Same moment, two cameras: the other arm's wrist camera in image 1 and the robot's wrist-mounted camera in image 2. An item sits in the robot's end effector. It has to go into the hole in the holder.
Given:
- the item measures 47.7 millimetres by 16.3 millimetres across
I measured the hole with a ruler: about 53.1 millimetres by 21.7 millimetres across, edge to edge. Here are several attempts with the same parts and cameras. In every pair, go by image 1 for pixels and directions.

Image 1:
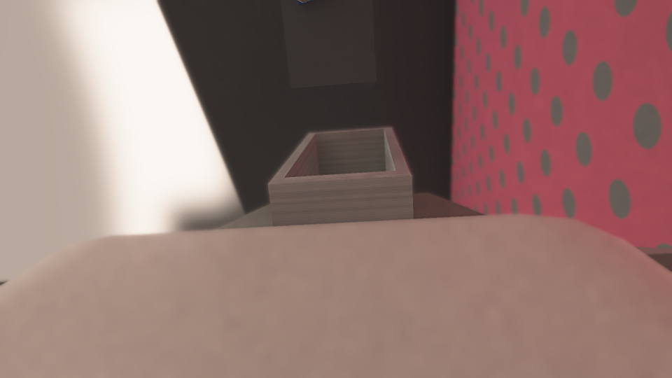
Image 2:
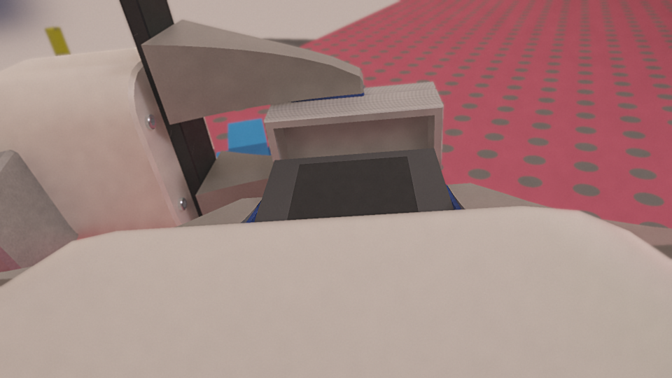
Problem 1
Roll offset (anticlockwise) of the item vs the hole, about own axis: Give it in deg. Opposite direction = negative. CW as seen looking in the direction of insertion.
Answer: 0
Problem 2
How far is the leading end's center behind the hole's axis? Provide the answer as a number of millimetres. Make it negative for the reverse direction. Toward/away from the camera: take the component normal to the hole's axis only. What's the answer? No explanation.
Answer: 0
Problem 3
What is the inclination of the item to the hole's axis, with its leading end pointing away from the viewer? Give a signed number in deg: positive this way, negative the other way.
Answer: 0
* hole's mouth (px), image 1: (345,147)
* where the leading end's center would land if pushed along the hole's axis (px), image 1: (345,147)
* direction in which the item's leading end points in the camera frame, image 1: [0.08, 0.96, 0.28]
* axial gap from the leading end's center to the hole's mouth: 15 mm

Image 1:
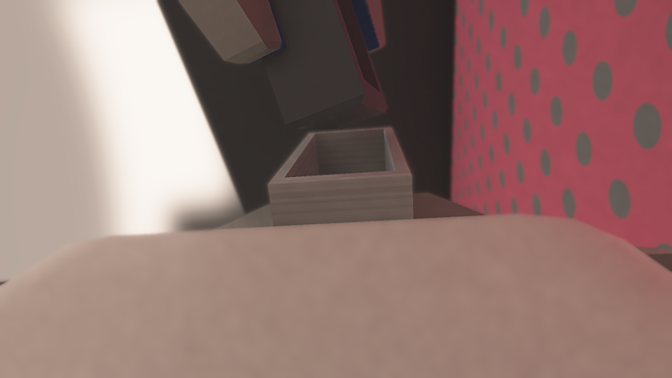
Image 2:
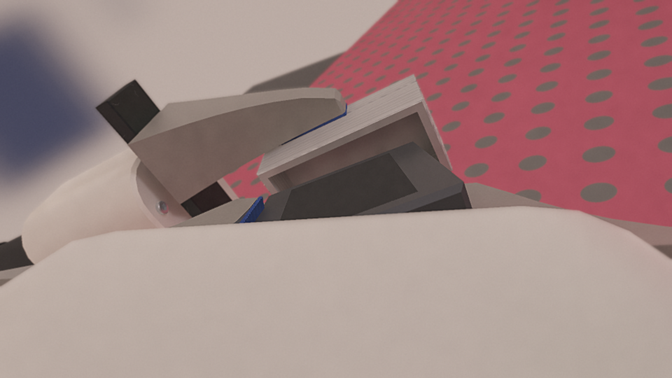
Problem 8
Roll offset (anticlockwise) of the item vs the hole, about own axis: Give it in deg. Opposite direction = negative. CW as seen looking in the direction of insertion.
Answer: -6
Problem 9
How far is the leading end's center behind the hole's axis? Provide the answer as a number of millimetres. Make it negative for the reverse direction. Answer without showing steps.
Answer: -2
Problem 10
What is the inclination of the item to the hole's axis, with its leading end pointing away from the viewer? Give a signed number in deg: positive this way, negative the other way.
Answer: -12
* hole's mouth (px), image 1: (345,147)
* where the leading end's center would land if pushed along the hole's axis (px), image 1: (351,148)
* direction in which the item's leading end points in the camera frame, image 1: [0.33, 0.94, 0.06]
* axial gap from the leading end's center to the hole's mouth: 7 mm

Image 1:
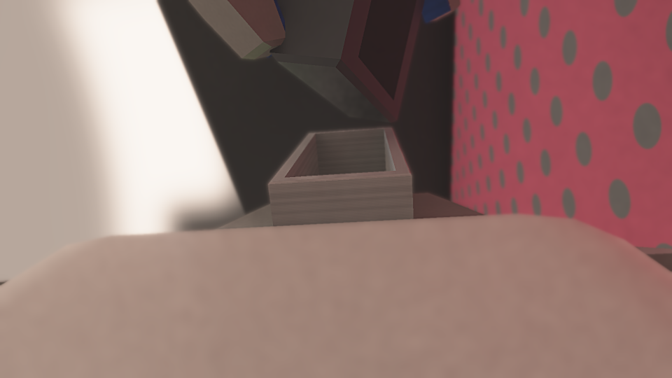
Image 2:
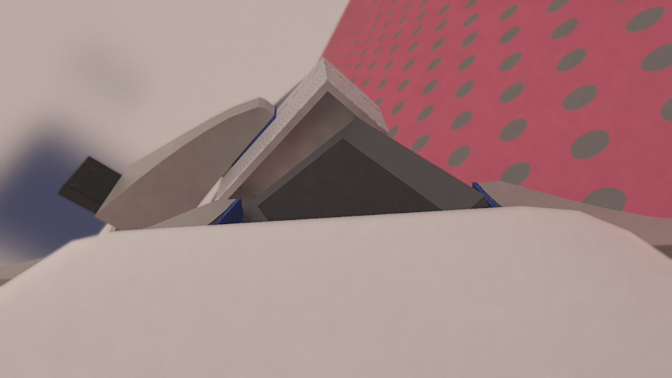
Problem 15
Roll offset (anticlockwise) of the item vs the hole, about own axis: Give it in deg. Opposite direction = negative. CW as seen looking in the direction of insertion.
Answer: -20
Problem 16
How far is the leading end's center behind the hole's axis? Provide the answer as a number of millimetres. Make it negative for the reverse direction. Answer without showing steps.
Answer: +3
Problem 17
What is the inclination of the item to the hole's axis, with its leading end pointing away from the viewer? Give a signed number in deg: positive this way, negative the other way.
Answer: -18
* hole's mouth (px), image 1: (345,147)
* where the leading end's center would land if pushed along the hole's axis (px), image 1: (347,144)
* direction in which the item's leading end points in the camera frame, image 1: [-0.22, 0.97, -0.01]
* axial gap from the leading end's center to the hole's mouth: 12 mm
